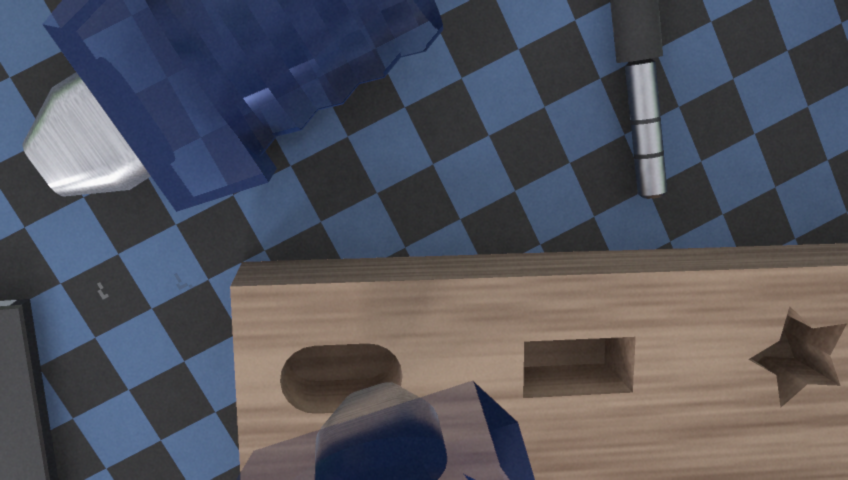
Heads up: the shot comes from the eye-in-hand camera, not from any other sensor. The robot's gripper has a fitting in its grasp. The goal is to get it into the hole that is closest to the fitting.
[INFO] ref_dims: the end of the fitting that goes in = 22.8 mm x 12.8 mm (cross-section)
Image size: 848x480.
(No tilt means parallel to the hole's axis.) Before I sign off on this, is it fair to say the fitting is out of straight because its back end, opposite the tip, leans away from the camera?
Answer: Yes

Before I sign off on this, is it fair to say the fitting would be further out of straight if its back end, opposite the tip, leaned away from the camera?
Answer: Yes

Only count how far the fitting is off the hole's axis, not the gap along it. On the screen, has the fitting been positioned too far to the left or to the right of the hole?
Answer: It has been positioned too far to the right.

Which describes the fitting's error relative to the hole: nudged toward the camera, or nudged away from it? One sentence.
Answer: It's nudged away from the camera.

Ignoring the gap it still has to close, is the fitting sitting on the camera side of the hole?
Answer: No

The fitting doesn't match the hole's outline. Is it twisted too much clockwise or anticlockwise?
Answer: anticlockwise

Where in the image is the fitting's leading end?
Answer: x=373, y=401

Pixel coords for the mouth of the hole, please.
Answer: x=341, y=378

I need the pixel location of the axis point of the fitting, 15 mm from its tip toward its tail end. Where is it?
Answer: x=379, y=449

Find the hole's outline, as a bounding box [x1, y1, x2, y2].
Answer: [280, 343, 401, 413]

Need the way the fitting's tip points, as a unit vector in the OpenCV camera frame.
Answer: [-0.12, -0.37, 0.92]

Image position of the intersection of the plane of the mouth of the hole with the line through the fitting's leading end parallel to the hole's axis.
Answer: x=371, y=387
